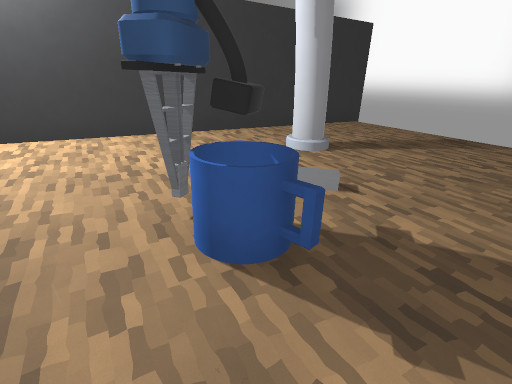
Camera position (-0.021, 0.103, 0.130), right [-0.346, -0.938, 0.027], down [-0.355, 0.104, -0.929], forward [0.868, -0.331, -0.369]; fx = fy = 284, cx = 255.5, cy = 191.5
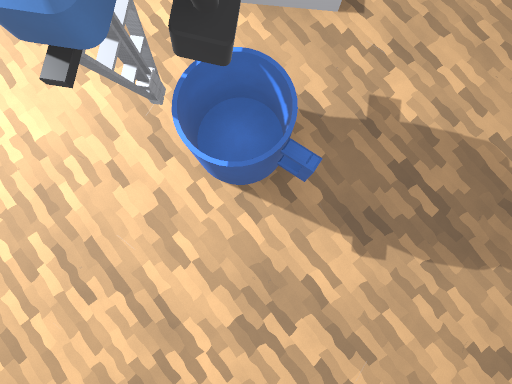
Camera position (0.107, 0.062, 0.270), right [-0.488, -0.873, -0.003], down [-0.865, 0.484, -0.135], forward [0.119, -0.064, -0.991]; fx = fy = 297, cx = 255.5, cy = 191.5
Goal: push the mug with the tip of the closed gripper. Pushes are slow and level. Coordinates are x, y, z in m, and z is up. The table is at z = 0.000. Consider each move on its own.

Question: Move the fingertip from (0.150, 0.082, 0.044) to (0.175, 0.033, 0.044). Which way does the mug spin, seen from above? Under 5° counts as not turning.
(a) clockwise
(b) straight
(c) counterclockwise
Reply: c

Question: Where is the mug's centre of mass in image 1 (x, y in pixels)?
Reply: (248, 205)

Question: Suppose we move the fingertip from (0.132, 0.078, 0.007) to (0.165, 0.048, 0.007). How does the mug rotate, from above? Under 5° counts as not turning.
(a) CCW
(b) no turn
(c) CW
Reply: b
